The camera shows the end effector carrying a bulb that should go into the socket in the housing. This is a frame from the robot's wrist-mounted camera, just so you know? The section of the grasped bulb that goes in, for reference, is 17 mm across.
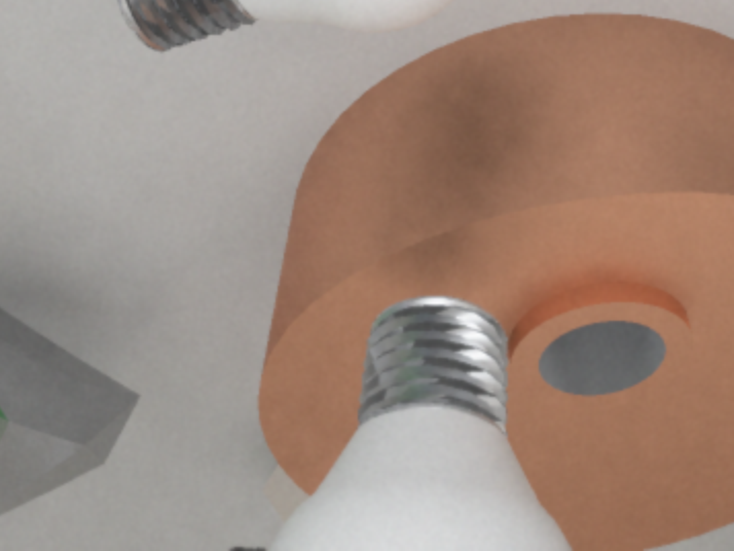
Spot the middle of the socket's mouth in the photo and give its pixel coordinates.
(602, 360)

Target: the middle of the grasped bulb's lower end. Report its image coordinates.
(437, 335)

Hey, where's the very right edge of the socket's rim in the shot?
(665, 351)

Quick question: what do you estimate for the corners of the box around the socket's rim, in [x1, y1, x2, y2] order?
[538, 320, 665, 395]

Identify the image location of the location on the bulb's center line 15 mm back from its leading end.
(431, 434)

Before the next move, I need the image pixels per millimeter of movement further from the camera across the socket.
4.2

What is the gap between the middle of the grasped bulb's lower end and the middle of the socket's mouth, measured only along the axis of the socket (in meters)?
0.0059 m

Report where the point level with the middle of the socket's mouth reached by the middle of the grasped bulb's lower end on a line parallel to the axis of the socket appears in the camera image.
(438, 300)

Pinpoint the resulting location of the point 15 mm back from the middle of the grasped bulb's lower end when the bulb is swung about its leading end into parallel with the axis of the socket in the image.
(436, 434)

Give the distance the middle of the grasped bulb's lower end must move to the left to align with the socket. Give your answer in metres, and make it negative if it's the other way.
-0.0207

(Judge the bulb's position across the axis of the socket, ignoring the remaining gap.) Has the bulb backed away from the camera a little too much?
No

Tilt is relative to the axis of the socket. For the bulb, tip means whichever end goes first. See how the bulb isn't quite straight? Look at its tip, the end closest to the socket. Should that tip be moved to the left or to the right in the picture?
Left

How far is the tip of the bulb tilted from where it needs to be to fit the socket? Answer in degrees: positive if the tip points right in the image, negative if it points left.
+2.2°
